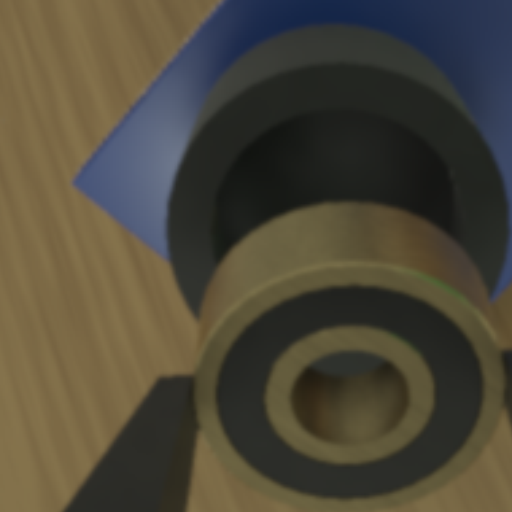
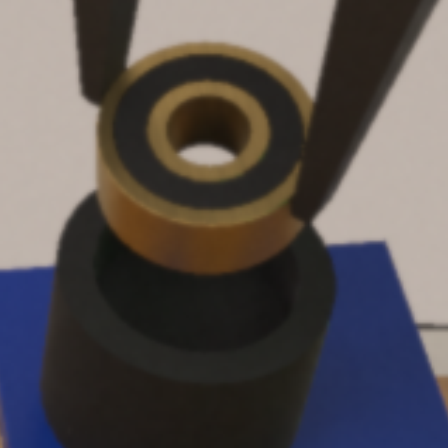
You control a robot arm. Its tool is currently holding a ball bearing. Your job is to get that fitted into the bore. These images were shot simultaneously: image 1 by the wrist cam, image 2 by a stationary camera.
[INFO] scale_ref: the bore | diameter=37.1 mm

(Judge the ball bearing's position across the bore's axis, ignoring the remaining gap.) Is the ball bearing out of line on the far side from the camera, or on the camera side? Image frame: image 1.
On the far side from the camera, 4 mm.
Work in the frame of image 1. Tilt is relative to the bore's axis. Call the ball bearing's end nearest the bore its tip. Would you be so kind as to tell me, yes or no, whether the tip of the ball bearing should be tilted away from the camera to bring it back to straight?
Yes
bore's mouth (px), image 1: [338, 233]
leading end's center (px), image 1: [345, 331]
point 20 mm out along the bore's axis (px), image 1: [342, 282]
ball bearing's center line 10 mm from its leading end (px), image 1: [348, 377]
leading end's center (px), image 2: [205, 179]
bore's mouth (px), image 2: [196, 268]
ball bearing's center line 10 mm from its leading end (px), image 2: [207, 145]
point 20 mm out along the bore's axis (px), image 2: [212, 192]
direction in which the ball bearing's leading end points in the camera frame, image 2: [-0.01, 0.60, 0.80]
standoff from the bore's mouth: 27 mm
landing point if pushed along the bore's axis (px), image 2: [184, 282]
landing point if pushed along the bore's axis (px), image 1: [340, 259]
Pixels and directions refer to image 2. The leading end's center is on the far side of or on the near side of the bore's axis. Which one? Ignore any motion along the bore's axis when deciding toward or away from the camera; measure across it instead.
near side
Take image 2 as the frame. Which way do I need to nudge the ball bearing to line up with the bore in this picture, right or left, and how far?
Right, 2 mm
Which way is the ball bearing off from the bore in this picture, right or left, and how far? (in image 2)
Left, 2 mm
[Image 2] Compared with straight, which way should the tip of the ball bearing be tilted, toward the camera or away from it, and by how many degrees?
Toward the camera, 9.3°
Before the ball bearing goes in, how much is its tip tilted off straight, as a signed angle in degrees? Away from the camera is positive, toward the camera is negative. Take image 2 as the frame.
+9.3°
